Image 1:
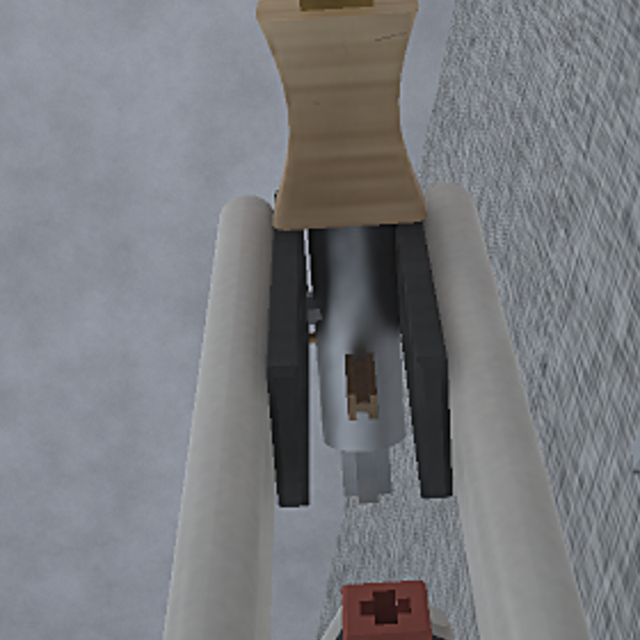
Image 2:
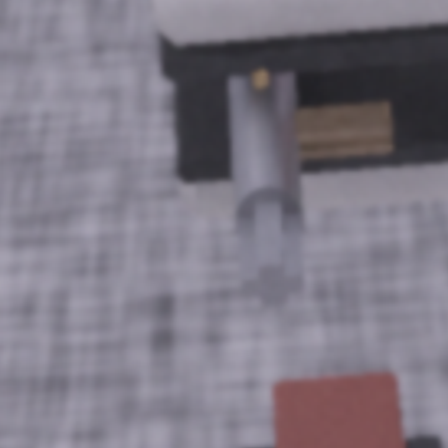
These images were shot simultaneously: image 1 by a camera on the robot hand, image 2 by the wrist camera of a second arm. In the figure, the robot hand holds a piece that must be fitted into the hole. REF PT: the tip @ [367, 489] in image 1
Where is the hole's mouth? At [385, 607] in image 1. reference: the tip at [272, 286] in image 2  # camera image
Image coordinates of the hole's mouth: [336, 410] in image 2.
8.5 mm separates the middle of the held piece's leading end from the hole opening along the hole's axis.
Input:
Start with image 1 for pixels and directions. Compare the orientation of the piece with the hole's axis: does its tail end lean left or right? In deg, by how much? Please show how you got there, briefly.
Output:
Tip at [367, 489]
30 mm back along its center line: [344, 120]
If it were straight, that would be at [344, 120]
The difference has a component of 0.0 px left
At about 14.58 px/mm, that's 0.0 / 14.58 = 0.0 mm
Its tail end leans asin(0.0 / 30) = 0° that way
So: 0°

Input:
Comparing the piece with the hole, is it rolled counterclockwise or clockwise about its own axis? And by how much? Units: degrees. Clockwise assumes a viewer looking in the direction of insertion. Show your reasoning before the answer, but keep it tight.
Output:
Across its tip, its midline runs from [343, 491] to [391, 488]
Matched to the hole, that would run from [343, 491] to [391, 488]
So it's rolled about 0°
So: 0°

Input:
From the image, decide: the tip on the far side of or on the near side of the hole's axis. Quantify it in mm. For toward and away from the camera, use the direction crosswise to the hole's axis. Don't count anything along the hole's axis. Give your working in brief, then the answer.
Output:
Image 1: tip at [367, 489], hole at [385, 607]
Image 2: tip at [272, 286], hole at [336, 410]
Let g be the gap along the axis, d the offset away from image 1's camera, and s the offset to the right in image 1
s ≈ -0.8 mm
In image 1 it looks 8.5 mm out along the axis: 0.77 g + 0.63 d = 8.5
In image 2 it looks -3.0 mm across the axis (right is positive): -1.0 d + 0.01 s = -3.0
Solving: g = 8.6 mm, d = 3.0 mm
So: far side, 3.0 mm
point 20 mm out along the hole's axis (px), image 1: [371, 378]
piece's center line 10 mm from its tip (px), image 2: [266, 159]
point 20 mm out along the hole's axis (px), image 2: [316, 146]
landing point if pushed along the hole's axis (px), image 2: [279, 405]
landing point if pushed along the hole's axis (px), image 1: [373, 581]
